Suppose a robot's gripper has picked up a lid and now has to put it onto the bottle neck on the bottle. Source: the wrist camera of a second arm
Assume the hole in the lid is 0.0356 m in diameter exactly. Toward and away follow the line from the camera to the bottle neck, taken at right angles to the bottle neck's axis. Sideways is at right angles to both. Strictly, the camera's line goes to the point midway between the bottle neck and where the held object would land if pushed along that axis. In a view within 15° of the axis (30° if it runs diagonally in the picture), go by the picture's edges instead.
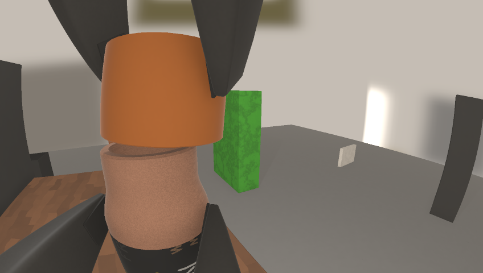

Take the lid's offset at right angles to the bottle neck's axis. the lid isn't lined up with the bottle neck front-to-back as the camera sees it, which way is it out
forward, toward the camera
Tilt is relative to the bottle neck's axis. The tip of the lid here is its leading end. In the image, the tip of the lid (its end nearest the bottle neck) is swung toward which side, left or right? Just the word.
left
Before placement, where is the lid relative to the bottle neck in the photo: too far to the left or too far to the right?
It's too far to the right.
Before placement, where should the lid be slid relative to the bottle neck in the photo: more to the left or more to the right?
It should be slid more to the left.
